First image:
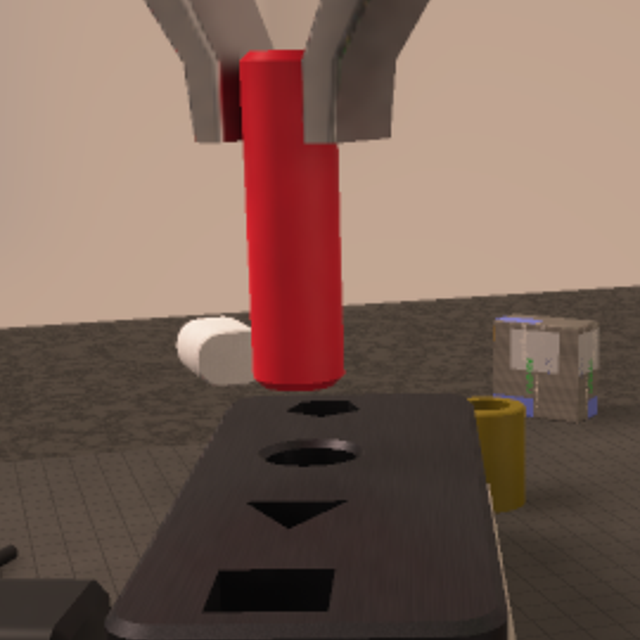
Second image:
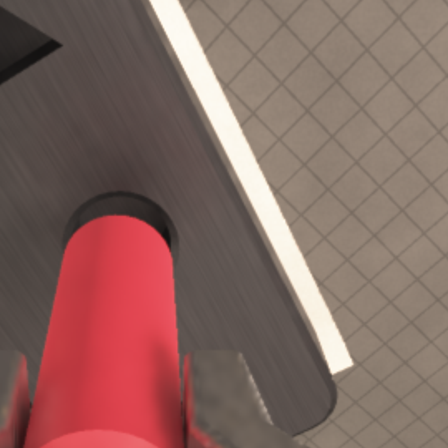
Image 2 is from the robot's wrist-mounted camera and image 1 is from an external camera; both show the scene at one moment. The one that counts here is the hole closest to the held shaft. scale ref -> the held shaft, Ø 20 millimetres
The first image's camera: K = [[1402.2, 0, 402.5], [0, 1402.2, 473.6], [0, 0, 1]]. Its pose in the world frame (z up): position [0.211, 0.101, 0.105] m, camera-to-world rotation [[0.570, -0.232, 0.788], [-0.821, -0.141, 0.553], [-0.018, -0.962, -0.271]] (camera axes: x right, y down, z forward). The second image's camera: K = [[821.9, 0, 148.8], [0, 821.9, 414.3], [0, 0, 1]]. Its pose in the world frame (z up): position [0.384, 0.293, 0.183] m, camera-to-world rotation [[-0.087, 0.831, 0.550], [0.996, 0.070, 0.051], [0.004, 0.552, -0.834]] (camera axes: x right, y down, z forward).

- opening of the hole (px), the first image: (310, 452)
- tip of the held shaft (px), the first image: (299, 384)
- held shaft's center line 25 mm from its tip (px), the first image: (295, 269)
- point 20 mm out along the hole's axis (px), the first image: (307, 364)
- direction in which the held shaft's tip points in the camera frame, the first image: [0.02, 0.96, 0.27]
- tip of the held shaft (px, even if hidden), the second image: (117, 263)
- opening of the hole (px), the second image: (120, 248)
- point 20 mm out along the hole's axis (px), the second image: (118, 290)
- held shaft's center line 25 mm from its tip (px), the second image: (113, 327)
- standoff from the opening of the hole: 16.4 mm
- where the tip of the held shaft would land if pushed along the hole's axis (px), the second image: (120, 231)
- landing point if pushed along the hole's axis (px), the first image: (301, 456)

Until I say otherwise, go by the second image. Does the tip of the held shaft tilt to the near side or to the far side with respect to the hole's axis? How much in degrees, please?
0°

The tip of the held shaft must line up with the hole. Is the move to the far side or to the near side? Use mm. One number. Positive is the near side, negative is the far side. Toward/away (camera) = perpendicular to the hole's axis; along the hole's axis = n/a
-3.7

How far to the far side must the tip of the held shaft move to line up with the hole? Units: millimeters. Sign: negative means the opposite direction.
3.7
